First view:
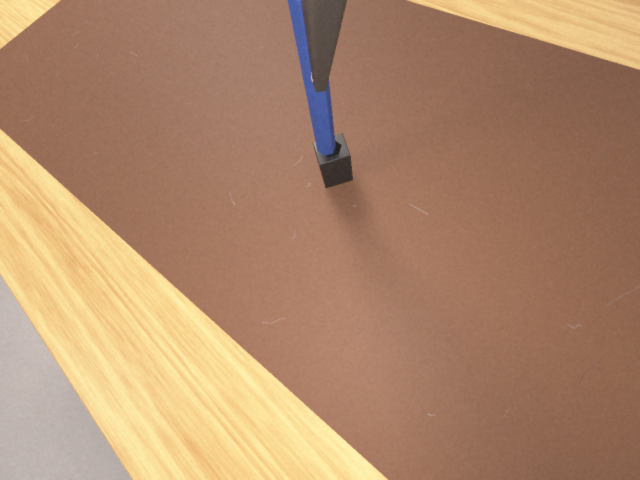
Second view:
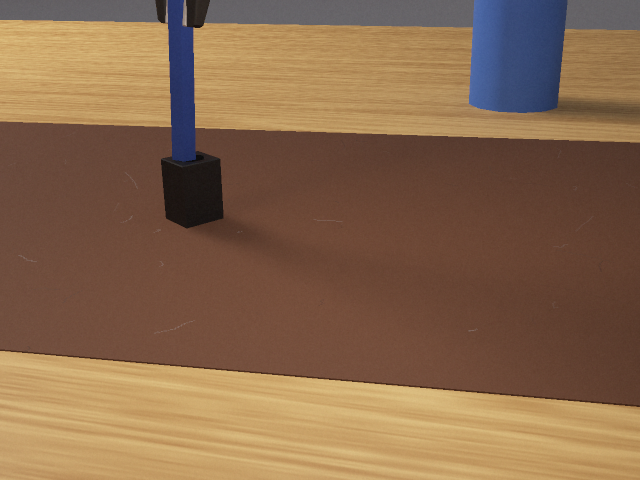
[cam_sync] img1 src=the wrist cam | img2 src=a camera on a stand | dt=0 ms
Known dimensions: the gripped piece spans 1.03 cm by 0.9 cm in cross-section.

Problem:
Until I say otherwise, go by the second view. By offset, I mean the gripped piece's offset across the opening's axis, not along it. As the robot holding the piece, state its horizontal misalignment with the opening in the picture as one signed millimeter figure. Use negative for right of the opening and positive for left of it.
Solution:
+2.5 mm
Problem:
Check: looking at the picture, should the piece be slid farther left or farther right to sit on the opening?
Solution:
Farther right
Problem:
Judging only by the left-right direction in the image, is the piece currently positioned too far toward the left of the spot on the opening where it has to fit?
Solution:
Yes
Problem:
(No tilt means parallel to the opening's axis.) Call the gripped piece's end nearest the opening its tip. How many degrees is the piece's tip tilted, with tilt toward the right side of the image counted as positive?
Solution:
-3°
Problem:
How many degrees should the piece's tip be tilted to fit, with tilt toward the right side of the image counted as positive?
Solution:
3°
